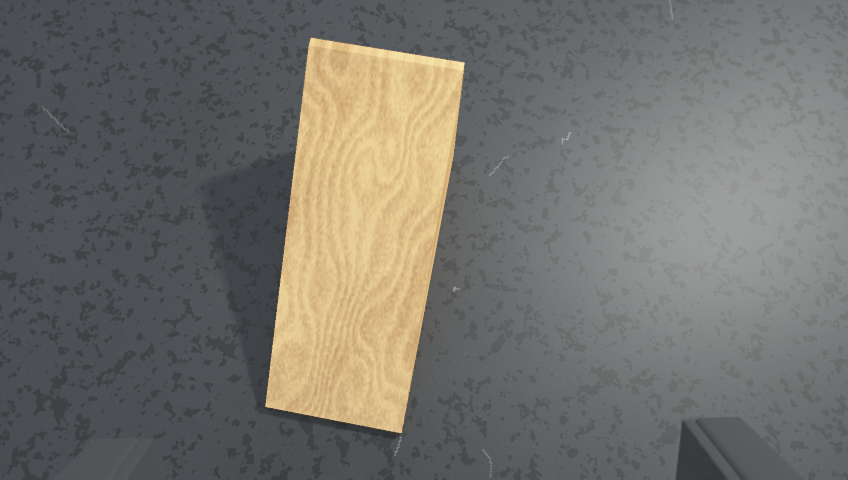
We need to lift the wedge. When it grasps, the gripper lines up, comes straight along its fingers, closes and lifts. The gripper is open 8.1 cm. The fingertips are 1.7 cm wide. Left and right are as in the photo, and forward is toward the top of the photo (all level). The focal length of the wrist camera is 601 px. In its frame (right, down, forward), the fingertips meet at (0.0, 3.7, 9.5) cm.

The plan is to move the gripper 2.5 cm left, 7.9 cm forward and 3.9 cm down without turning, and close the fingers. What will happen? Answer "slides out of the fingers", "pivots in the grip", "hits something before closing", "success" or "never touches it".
success

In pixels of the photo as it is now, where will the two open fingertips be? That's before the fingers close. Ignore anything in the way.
(168, 143) and (480, 134)

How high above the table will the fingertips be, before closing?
1.9 cm

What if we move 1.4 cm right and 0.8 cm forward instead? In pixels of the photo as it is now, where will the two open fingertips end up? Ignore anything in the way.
(255, 433) and (754, 415)

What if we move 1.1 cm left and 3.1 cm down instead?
(170, 472) and (561, 458)

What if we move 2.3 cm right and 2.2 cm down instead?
(330, 475) and (747, 460)

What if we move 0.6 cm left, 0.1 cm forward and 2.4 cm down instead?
(180, 468) and (594, 454)

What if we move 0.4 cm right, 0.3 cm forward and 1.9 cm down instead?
(225, 456) and (652, 441)
